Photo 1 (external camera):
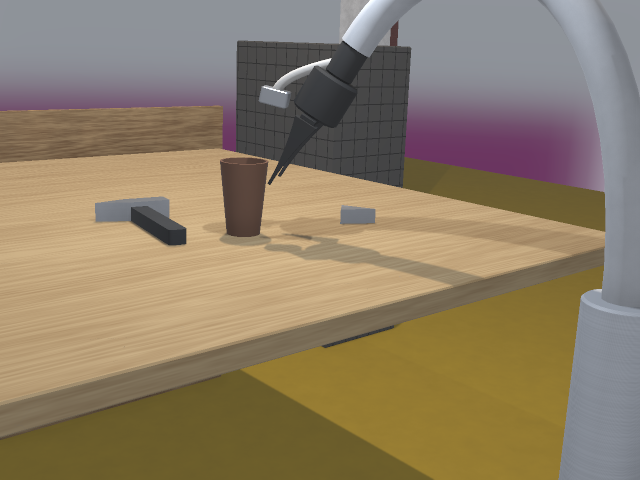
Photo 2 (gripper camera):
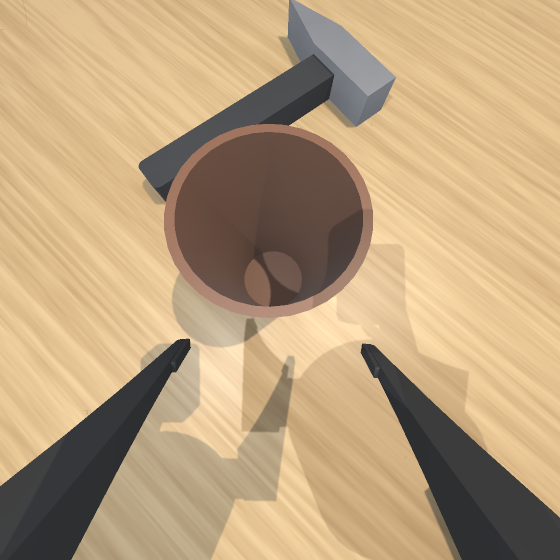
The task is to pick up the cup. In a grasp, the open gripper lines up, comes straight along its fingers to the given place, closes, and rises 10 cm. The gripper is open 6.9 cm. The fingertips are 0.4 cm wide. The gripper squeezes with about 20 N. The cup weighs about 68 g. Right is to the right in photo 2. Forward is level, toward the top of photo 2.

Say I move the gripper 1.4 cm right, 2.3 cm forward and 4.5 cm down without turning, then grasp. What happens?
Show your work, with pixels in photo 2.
Open fingertips: (241, 300) and (357, 303)
Their height above the table: 3.8 cm
Way in: a finger hits the cup at (239, 302).
Answer: A finger hits the cup on the way in.
